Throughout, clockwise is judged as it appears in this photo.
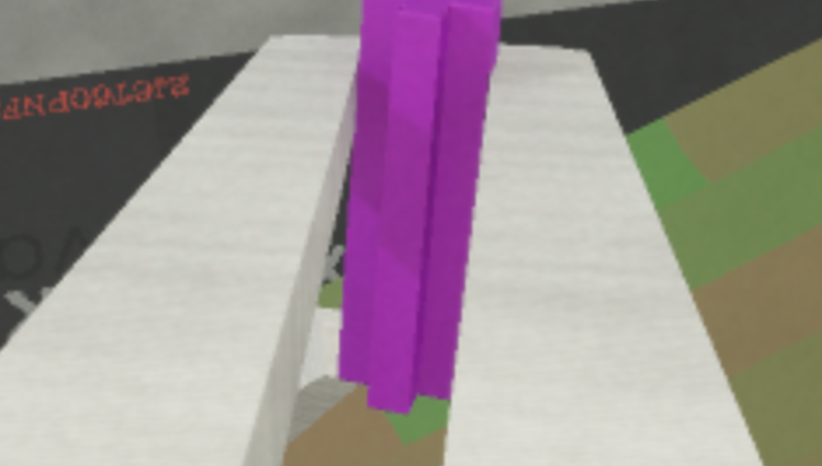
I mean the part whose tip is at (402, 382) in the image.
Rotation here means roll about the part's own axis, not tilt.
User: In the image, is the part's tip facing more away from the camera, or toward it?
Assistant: away
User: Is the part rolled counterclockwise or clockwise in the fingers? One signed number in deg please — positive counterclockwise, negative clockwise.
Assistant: -9
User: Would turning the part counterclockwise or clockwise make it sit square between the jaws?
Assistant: counterclockwise
